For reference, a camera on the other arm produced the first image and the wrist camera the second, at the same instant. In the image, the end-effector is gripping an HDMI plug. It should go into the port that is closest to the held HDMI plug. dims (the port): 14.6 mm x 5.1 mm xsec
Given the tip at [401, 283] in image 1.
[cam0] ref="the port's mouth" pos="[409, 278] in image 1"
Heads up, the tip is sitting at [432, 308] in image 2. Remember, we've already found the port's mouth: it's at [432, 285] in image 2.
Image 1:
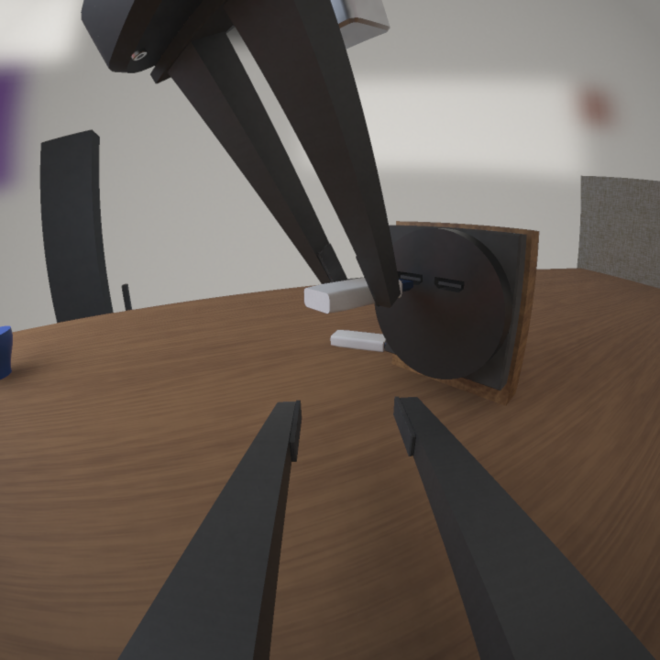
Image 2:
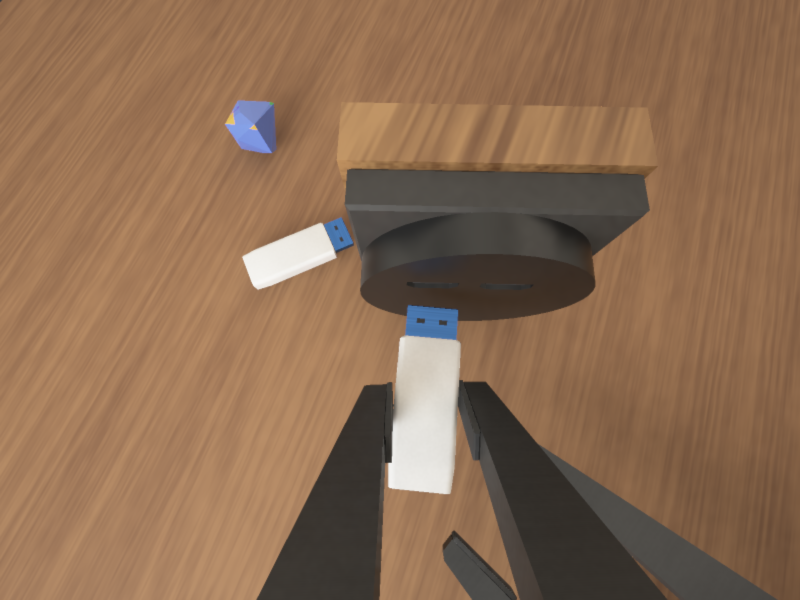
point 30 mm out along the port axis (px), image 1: [366, 287]
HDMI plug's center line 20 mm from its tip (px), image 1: [369, 289]
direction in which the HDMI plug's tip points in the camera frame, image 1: [0.79, -0.22, 0.57]
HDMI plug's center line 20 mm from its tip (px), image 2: [427, 380]
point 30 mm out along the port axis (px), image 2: [432, 394]
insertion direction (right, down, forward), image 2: [0.02, -0.96, 0.27]
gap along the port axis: 6.4 mm
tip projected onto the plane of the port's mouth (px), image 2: [432, 287]
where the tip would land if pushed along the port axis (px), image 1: [409, 282]

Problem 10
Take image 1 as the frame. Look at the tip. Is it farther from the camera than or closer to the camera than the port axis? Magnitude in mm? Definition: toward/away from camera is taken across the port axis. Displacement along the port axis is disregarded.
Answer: 0.4 mm farther

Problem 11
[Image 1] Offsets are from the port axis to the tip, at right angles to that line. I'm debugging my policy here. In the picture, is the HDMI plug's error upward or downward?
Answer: Downward

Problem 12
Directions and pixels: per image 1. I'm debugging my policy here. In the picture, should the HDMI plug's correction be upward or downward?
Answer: Upward

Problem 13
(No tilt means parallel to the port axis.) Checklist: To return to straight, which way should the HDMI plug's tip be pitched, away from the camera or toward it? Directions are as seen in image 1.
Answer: The tip should be pitched 4° away from the camera.

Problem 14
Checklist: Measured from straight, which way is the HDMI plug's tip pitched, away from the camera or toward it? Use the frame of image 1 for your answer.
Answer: The tip is pitched 4° toward the camera.

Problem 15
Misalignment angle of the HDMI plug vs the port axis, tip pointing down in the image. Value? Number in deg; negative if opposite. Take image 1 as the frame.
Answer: 1

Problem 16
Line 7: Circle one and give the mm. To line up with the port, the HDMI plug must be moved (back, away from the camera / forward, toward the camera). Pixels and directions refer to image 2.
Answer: Forward, toward the camera, 1.8 mm

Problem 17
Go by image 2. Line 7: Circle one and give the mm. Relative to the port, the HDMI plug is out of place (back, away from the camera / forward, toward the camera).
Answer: Back, away from the camera, 1.8 mm
